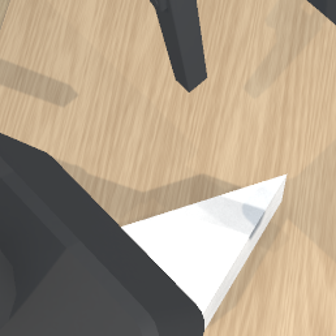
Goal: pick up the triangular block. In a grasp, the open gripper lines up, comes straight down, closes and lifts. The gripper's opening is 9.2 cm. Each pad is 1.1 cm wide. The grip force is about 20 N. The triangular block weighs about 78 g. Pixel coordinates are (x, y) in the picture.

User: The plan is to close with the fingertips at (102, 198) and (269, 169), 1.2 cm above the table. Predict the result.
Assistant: The fingers miss it, and close on air.
